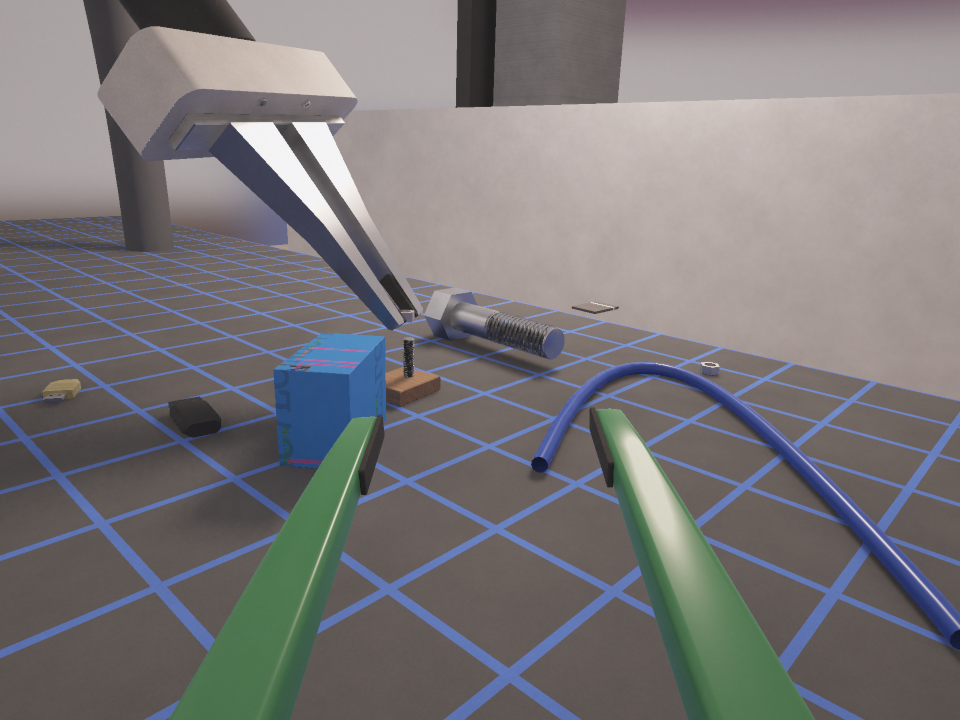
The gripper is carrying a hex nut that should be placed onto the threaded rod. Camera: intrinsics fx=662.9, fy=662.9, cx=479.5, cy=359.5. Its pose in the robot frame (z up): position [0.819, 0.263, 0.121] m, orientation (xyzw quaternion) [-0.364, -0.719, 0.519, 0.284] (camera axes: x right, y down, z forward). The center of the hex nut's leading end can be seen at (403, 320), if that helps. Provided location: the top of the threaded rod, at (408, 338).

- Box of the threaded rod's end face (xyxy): [402, 336, 414, 340]
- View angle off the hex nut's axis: 79 degrees
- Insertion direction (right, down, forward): [-0.03, 0.95, 0.30]
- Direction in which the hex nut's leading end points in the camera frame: [-0.05, 0.97, 0.25]
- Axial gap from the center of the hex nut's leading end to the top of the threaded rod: 8.9 mm
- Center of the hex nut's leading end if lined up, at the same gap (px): (408, 321)
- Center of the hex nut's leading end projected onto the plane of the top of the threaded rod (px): (403, 337)
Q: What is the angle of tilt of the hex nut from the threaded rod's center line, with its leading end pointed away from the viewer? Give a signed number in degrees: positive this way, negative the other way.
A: -3
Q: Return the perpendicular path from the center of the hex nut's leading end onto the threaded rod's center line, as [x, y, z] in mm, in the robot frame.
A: [-0.6, 2.6, 0.0]
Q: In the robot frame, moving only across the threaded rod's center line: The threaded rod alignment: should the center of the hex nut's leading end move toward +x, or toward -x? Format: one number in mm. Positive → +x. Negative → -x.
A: -0.6
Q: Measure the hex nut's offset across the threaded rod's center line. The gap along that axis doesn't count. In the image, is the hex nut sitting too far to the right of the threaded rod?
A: No
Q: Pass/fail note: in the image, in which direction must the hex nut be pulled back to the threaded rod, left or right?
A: Right
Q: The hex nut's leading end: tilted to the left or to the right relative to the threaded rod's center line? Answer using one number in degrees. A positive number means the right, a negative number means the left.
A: -2
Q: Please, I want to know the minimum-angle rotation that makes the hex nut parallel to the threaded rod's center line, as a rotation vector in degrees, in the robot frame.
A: [-1, 3, 0]
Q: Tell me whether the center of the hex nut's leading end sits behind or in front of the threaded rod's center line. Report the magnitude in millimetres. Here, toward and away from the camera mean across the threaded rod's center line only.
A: 1.3 mm behind
